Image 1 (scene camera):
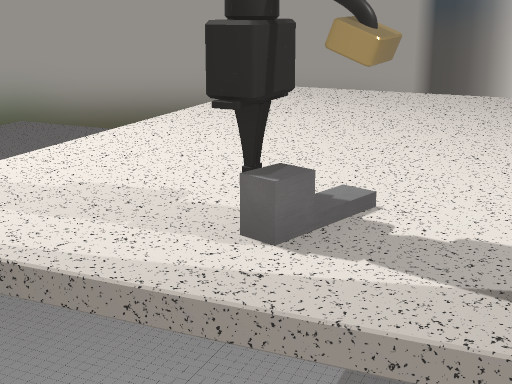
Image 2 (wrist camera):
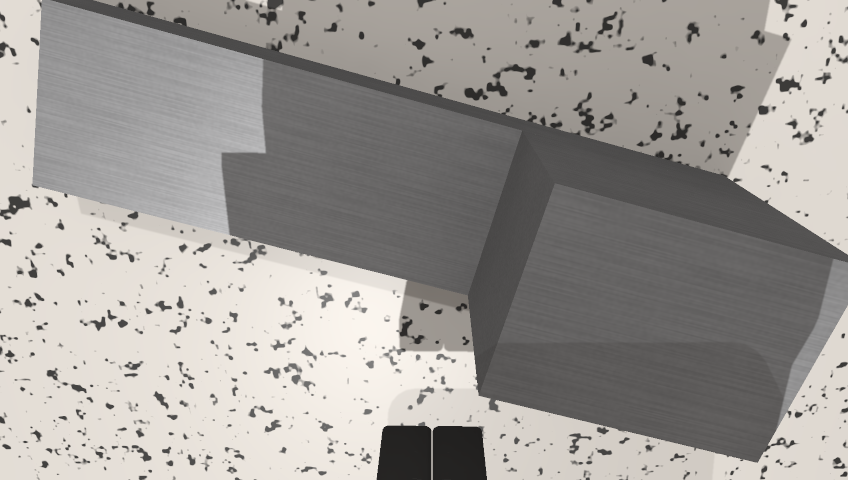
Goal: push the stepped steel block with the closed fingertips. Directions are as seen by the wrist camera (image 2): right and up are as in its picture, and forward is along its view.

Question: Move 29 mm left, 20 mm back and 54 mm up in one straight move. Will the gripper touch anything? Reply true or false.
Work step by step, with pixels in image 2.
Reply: Path of the gripper's tip: (432, 443) to (279, 193)
Height above the table: 26 mm to 26 mm
Nothing is in the way.
Answer: false

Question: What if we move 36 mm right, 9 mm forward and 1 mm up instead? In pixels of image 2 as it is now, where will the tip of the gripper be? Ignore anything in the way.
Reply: (584, 427)

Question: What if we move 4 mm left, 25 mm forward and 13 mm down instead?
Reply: (415, 465)
